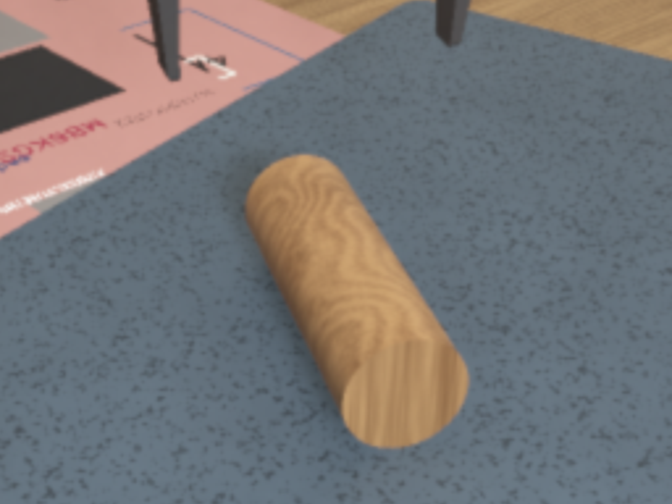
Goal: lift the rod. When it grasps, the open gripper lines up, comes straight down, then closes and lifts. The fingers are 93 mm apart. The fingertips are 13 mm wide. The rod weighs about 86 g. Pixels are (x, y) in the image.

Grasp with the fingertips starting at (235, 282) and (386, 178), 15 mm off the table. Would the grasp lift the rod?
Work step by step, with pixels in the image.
Way in: clear.
The fingers overlap it by 24 mm from their tips.
They meet a corner or a slope.
That's too steep for friction to hold.
Answer: No.
